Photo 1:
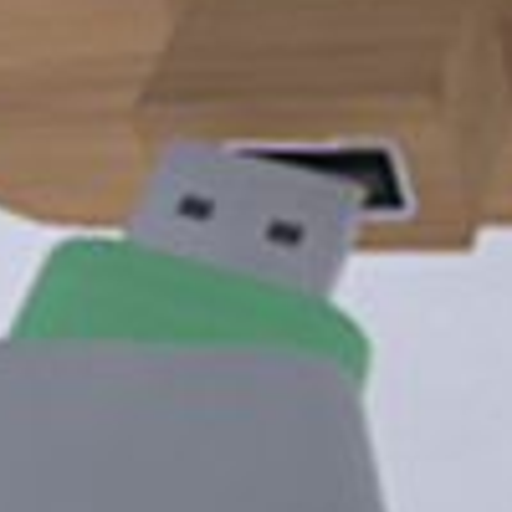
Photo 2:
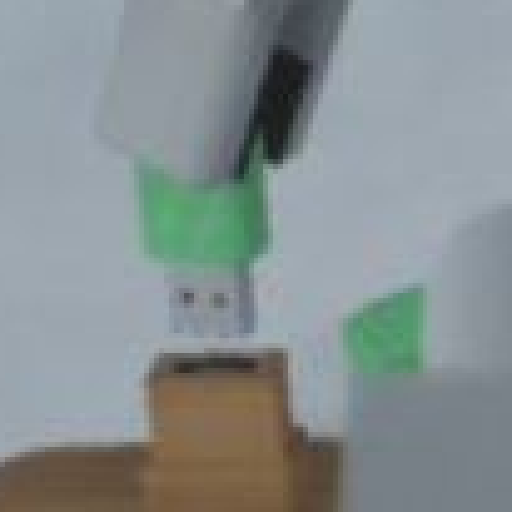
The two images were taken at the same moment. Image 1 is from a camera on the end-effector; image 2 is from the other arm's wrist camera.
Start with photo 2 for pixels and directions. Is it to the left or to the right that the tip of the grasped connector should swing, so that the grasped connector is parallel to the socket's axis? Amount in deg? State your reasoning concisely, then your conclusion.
Tip at (214, 331)
20 mm back along its center line: (201, 199)
If it were straight, that would be at (201, 199)
The difference has a component of 0.0 px to the left
At about 6.98 px/mm, that's 0.0 / 6.98 = 0.0 mm
Its rear end leans asin(0.0 / 20) = 0° that way
Answer: 0°

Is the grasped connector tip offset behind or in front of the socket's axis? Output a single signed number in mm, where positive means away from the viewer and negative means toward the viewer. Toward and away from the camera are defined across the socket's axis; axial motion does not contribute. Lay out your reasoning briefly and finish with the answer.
Photo 2: tip at (214, 331), socket at (216, 365)
Photo 1: tip at (262, 184), socket at (299, 180)
Let g be the gap along the axis, d the offset away from photo 2's camera, and s the offset to the right in photo 2
s ≈ 0.2 mm
In photo 2 it looks 5.0 mm out along the axis: 0.94 g + 0.34 d = 5.0
In photo 1 it looks 1.0 mm out along the axis: 0.69 g - 0.55 d - 0.47 s = 1.0
Solving: g = 4.2 mm, d = 3.2 mm
Answer: 3.2

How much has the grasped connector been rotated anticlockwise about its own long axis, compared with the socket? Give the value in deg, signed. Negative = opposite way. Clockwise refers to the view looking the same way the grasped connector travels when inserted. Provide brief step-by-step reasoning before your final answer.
Across its tip, its midline runs from (179, 327) to (250, 334)
Matched to the socket, that would run from (174, 332) to (255, 329)
So it's rolled about 21° clockwise
Answer: -21
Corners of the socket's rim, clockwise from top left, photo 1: (191, 150), (390, 145), (409, 211), (213, 213)
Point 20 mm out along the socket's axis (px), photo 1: (204, 411)
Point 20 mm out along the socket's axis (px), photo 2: (203, 233)
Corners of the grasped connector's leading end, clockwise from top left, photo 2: (171, 332), (187, 323), (257, 329), (242, 339)
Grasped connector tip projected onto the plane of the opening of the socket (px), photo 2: (217, 357)
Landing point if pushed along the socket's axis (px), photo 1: (281, 140)
